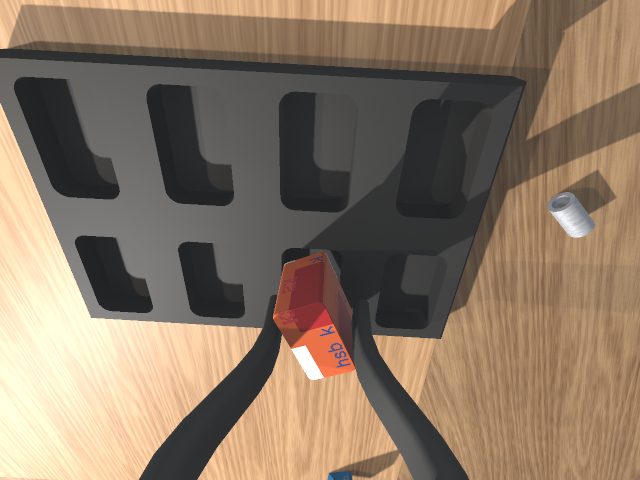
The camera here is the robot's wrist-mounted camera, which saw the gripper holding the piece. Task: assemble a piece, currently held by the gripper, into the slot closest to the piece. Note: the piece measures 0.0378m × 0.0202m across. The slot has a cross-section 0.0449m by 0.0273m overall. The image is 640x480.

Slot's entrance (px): (311, 288)
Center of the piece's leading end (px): (319, 289)
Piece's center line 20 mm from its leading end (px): (317, 320)
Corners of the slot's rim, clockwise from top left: (281, 247), (344, 250), (337, 324), (282, 321)
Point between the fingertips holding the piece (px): (318, 308)
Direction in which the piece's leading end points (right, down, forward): [0.04, -0.51, 0.86]
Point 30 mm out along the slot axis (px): (306, 338)
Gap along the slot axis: 2 mm
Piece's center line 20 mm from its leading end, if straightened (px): (317, 321)
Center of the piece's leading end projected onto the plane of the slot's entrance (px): (319, 287)
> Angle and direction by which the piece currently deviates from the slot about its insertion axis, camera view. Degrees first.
24° counterclockwise
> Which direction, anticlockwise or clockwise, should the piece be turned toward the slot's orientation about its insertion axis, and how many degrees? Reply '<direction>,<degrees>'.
clockwise,24
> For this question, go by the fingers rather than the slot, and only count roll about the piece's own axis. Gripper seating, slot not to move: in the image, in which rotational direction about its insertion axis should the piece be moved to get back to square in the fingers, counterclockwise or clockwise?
Clockwise
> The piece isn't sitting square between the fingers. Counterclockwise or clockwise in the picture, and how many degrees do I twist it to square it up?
Clockwise, 24°
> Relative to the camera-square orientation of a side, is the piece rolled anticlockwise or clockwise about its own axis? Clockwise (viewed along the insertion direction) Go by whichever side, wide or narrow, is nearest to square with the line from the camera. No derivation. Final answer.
Anticlockwise
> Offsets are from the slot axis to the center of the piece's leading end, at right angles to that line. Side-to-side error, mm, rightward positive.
4 mm
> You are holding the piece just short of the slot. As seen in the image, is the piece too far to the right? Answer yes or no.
Yes
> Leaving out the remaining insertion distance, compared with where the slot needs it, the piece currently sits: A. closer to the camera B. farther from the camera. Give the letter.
A
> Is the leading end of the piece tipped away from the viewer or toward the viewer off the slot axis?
Away
